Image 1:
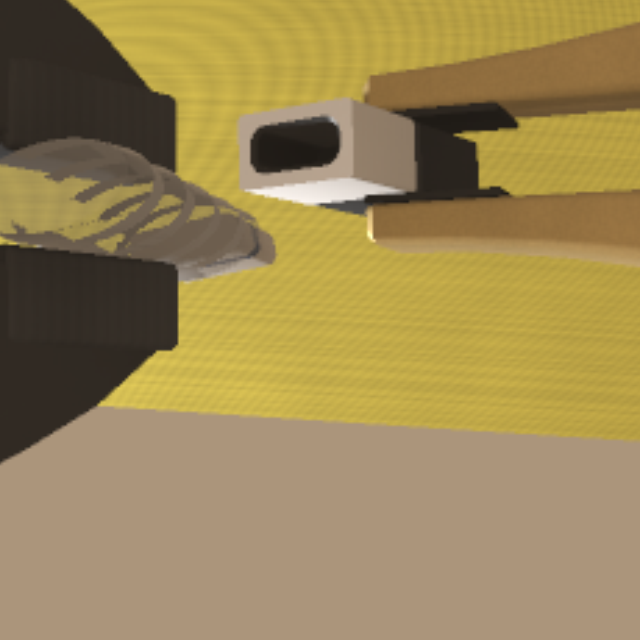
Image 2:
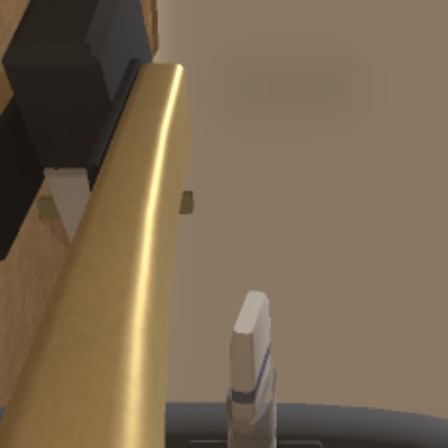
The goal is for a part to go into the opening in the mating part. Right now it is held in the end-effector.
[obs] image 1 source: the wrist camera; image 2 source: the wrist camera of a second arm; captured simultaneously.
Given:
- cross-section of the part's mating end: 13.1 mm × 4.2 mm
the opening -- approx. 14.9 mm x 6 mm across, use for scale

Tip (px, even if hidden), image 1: [231, 259]
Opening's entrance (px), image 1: [294, 145]
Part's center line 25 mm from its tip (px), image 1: [170, 235]
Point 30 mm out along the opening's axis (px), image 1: [163, 111]
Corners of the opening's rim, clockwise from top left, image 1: [253, 131], [335, 118], [336, 159], [254, 170]
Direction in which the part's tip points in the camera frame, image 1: [0.33, 0.01, 0.94]
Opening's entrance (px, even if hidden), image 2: [123, 190]
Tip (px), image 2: [249, 311]
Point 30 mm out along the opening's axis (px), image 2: [149, 284]
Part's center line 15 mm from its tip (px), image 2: [251, 378]
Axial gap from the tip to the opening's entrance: 25 mm
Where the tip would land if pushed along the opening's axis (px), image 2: [239, 231]
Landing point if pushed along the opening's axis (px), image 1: [338, 274]
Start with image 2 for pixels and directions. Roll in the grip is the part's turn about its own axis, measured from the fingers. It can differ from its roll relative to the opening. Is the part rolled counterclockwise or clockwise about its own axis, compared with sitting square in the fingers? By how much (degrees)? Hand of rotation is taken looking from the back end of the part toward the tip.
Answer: 10 degrees counterclockwise
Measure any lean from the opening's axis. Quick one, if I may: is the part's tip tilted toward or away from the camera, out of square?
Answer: Away
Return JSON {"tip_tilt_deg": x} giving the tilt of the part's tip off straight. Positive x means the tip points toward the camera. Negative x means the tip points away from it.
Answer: {"tip_tilt_deg": -21}
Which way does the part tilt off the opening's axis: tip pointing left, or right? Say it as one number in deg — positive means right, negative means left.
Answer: 7
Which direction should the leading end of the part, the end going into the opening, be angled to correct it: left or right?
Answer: left
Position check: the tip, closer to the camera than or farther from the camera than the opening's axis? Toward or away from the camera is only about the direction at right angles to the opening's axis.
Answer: Closer
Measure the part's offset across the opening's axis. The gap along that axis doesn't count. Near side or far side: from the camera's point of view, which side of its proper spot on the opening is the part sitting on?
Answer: Near side
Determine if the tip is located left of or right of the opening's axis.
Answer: Right
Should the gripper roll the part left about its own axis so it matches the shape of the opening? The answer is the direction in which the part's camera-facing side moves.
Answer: No
